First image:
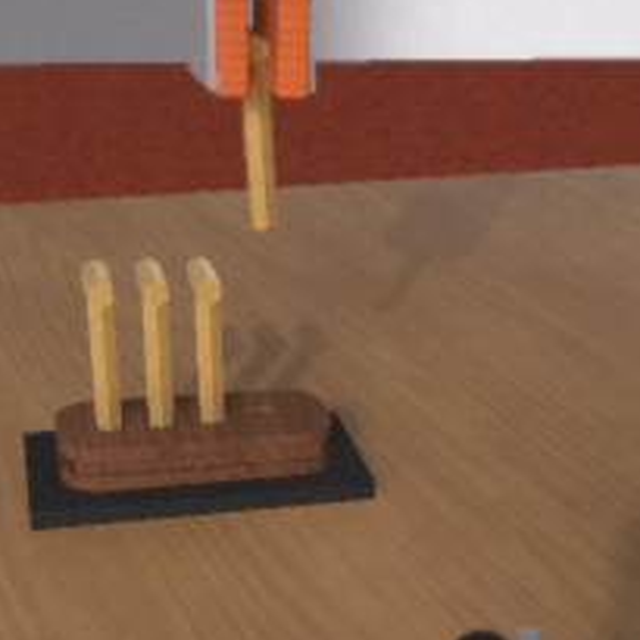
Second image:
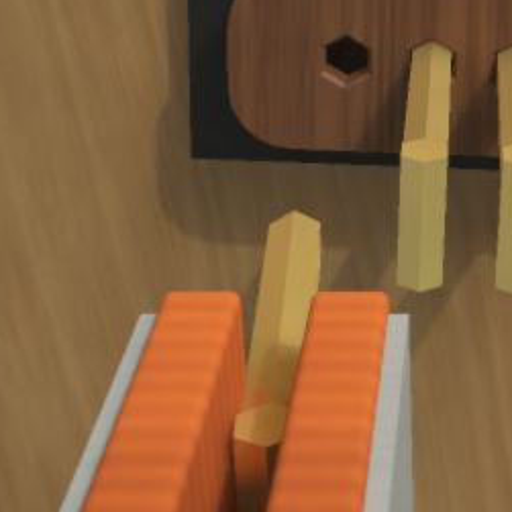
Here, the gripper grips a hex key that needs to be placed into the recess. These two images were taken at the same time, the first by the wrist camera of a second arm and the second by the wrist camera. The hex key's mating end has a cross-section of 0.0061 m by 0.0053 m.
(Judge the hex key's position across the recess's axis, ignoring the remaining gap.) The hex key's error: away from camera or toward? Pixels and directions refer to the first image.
Away from the camera.

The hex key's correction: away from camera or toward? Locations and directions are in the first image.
Toward the camera.

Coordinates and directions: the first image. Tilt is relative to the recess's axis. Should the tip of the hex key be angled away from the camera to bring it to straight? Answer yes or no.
no

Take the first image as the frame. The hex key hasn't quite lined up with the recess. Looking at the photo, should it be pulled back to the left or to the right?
It should be pulled back to the left.

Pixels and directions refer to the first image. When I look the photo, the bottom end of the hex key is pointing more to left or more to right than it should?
right

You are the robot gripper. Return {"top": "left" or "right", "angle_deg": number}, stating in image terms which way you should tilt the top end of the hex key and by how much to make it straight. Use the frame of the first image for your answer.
{"top": "right", "angle_deg": 3}
